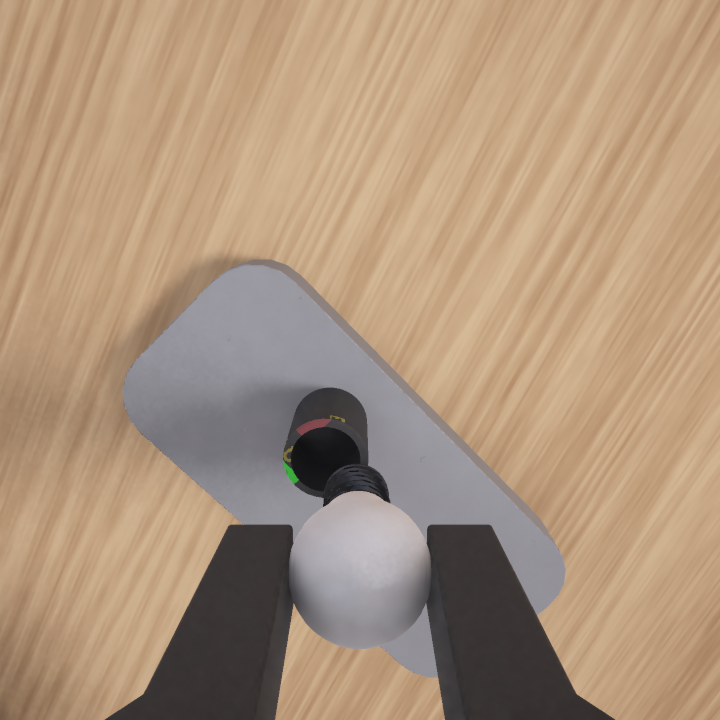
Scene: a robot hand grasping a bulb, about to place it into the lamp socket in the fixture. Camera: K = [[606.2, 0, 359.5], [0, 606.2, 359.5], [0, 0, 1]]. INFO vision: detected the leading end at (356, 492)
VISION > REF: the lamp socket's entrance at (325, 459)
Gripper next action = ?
Move the bulb 5.9 mm to the left and 5.5 mm toward the viewer. Then guide it straight in.

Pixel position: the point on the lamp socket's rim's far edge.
(323, 491)

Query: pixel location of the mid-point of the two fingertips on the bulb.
(360, 562)

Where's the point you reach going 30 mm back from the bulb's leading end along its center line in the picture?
(361, 590)

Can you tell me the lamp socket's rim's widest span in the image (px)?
70 px

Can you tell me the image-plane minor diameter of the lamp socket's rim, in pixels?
64 px

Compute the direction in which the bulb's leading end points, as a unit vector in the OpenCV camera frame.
[-0.03, -0.23, 0.97]

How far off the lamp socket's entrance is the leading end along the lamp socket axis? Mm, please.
1.2 mm

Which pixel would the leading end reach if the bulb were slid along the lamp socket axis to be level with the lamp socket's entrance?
(356, 489)

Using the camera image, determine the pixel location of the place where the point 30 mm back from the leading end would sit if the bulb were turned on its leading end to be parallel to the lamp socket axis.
(355, 595)
